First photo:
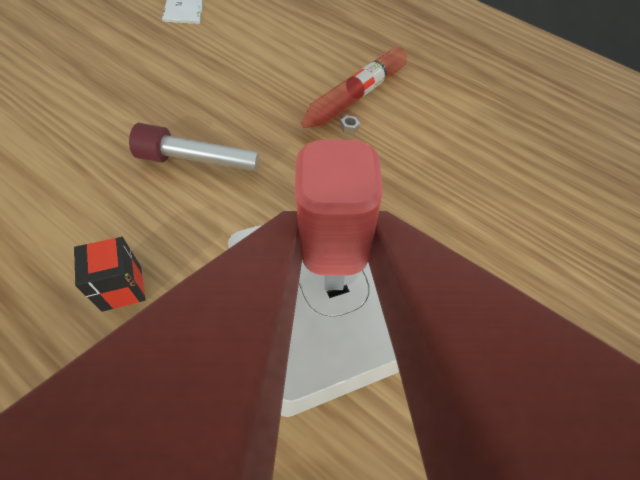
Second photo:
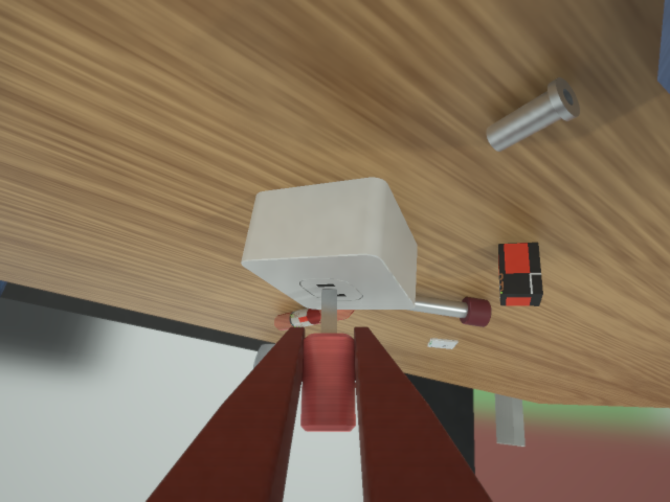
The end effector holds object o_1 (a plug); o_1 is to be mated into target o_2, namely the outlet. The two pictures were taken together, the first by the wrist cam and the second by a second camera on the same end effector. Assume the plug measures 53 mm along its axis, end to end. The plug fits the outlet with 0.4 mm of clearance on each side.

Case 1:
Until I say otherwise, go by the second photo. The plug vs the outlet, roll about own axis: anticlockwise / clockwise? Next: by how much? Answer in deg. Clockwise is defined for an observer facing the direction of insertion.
22 degrees clockwise
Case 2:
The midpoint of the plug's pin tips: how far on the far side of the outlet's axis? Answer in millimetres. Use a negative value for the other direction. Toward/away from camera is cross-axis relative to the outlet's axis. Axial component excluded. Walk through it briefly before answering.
The second photo: leading end at (329, 294), outlet at (331, 290)
The first photo: leading end at (333, 271), outlet at (331, 275)
Let g be the gap along the axis, d the offset away from the second photo's camera, and s the offset to the right in the second photo
s ≈ -0.6 mm
In the second photo it looks 1.9 mm out along the axis: 0.95 g + 0.3 d = 1.9
In the first photo it looks 1.6 mm out along the axis: 0.47 g + 0.86 d - 0.17 s = 1.6
Solving: g = 1.8 mm, d = 0.8 mm
Final answer: 0.8
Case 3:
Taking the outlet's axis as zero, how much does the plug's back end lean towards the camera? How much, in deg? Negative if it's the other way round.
2
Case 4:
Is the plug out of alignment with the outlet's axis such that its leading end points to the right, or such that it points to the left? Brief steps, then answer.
Leading end at (329, 294)
50 mm back along its center line: (328, 421)
If it were straight, that would be at (313, 421)
The difference has a component of 14.7 px to the right
At about 2.67 px/mm, that's 14.7 / 2.67 = 5.5 mm
Its back end leans asin(5.5 / 50) = 6° that way, so its leading end points to the left
Final answer: Left
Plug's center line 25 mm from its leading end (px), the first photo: (335, 234)
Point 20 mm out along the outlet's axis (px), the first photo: (339, 246)
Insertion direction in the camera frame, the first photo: [-0.11, 0.53, 0.84]
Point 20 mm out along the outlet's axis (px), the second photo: (325, 337)
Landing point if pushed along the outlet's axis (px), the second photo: (330, 290)
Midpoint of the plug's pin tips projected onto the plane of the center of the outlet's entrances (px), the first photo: (332, 273)
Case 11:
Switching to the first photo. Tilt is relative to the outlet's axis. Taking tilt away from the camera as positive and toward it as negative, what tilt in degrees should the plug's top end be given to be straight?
+3°
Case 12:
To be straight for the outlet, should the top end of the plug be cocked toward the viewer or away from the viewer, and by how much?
Away from the viewer, 3°
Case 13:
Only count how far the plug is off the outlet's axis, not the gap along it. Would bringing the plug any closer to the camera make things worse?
No
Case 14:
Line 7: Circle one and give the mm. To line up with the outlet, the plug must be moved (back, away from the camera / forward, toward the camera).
Forward, toward the camera, 0.9 mm
